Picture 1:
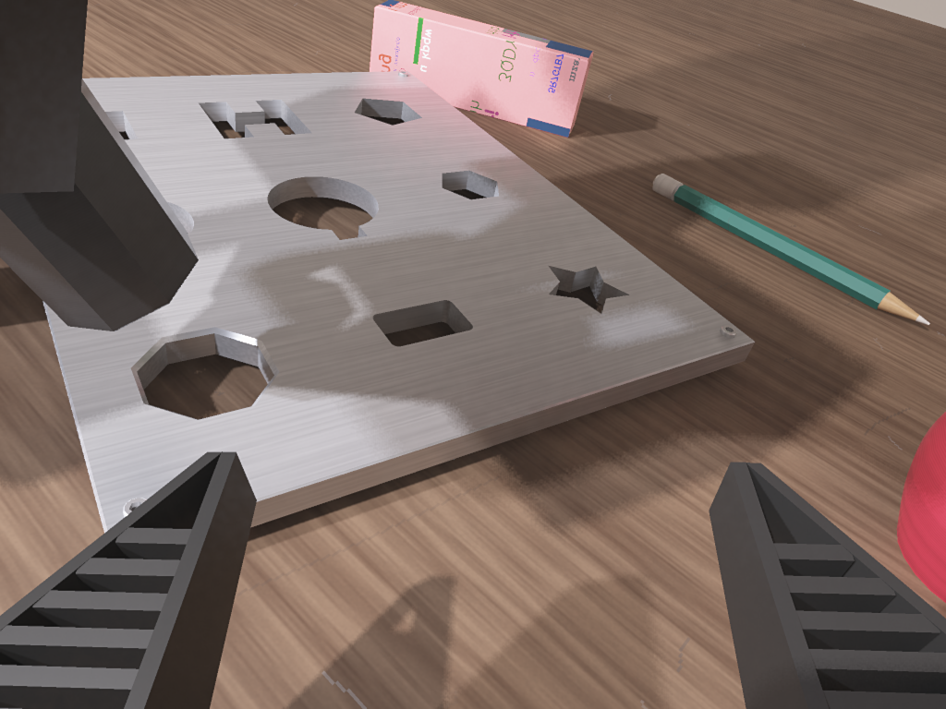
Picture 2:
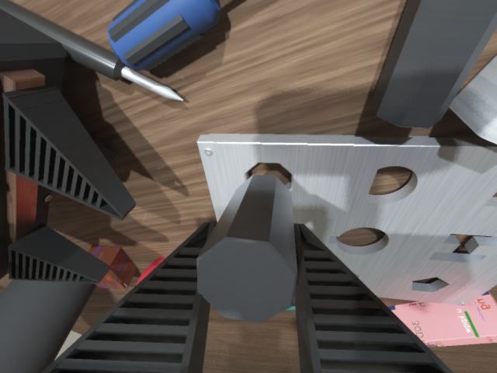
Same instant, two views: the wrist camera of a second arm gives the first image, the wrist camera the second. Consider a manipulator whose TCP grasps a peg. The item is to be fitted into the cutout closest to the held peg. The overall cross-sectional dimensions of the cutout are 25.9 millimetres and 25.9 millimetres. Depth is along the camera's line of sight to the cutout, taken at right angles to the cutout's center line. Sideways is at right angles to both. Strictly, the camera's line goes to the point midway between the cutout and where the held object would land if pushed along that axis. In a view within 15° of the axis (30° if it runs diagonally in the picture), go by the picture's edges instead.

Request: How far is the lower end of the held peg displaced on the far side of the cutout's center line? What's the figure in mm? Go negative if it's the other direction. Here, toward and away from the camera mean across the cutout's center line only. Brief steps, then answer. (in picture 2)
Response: Picture 2: tip at (263, 200), cutout at (268, 181)
Picture 1: tip at (131, 278), cutout at (206, 370)
Let g be the gap along the axis, d the offset away from picture 2's camera, and s the offset to the right in picture 2
s ≈ -1.7 mm
In picture 2 it looks 8.9 mm out along the axis: 0.68 g + 0.73 d + 0.01 s = 8.9
In picture 1 it looks -11.8 mm across the axis (right is positive): 0.99 d - 0.13 s = -11.8
Solving: g = 26.1 mm, d = -12.1 mm
So: -12.1

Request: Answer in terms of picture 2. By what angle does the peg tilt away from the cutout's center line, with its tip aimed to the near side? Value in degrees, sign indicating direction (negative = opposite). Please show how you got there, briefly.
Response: If it were straight, the peg would be seen about 47° from end-on
It's seen about 23° from end-on
Its tail end leans 47 - 23 = 24° to the near side, so its tip points to the far side
So: -24
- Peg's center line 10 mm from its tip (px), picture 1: (98, 238)
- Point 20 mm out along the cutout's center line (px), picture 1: (201, 293)
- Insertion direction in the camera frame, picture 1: [-0.17, 0.77, 0.61]
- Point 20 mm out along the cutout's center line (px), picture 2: (265, 208)
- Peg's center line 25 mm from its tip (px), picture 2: (257, 226)
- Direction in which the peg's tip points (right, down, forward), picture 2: [0.14, -0.32, 0.94]
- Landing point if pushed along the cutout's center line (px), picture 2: (267, 165)
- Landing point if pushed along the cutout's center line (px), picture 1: (146, 385)

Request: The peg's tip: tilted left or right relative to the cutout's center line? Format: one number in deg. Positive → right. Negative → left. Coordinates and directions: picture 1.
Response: 25

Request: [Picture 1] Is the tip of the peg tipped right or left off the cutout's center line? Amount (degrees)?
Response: Right, 25 degrees
